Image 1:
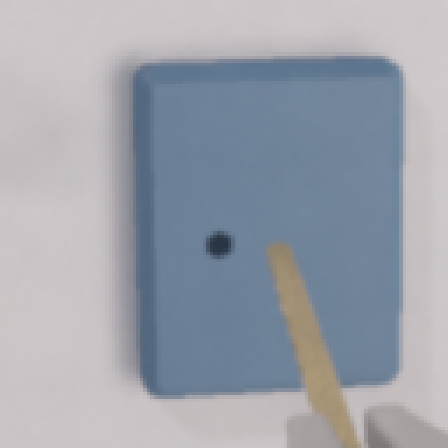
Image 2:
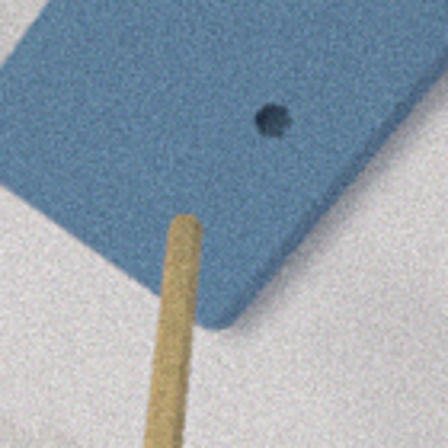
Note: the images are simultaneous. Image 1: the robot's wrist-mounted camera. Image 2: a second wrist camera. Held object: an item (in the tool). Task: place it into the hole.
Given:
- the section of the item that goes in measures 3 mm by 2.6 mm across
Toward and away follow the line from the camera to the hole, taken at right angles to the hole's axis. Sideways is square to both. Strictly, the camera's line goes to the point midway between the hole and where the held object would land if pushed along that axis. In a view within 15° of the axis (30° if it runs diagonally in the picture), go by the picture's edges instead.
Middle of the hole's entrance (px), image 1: [219, 245]
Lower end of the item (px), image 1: [278, 252]
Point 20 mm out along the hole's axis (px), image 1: [242, 287]
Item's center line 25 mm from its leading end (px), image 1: [297, 311]
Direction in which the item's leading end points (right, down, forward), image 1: [-0.07, -0.17, 0.98]
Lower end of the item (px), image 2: [186, 226]
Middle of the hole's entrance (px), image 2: [273, 121]
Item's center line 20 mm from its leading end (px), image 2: [175, 330]
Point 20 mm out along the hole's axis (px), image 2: [256, 192]
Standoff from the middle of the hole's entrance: 24.0 mm
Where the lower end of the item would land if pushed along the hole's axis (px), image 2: [213, 138]
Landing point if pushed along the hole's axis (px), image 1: [246, 206]

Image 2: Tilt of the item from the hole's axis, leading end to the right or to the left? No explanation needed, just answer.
Left

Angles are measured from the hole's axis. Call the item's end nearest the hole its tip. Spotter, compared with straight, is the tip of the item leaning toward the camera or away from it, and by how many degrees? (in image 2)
Toward the camera, 3°

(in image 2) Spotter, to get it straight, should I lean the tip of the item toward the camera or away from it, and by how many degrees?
Away from the camera, 3°

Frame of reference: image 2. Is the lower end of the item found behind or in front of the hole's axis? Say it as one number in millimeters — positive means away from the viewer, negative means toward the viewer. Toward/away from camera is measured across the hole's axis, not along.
3.3

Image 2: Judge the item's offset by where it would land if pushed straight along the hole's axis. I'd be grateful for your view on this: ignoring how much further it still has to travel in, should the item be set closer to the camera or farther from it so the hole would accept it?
closer

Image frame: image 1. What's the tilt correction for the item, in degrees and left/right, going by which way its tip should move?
4° left

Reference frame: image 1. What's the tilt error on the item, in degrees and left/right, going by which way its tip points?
4° right

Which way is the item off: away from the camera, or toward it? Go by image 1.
toward

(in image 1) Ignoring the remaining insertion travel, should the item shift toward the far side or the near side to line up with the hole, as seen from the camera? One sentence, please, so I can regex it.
It should shift toward the far side.
